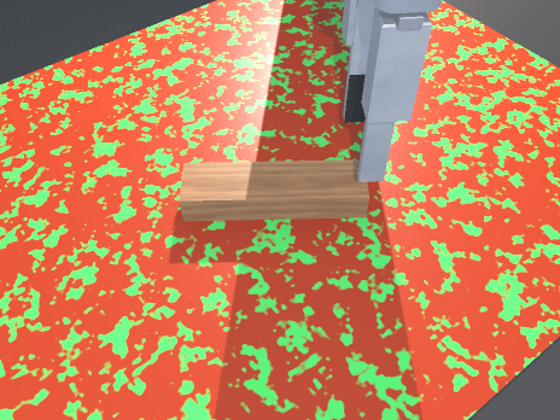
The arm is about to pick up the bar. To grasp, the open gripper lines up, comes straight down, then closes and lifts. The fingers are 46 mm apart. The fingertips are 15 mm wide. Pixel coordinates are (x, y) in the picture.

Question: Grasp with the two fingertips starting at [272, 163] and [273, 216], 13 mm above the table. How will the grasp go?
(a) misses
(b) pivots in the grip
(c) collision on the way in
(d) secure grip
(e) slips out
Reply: d
